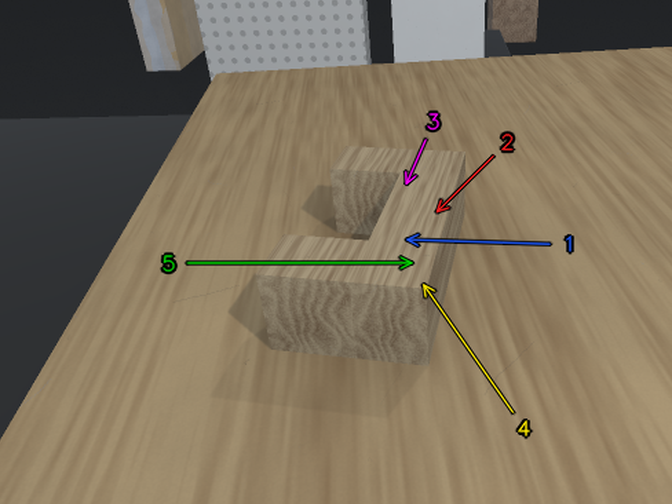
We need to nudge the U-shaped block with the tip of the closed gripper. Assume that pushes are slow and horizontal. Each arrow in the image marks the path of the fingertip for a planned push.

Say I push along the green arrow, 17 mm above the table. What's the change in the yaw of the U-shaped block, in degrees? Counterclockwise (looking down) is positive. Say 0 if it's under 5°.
42

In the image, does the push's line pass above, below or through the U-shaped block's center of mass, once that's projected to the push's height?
Below it

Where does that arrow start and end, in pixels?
From (187, 263) to (411, 262)
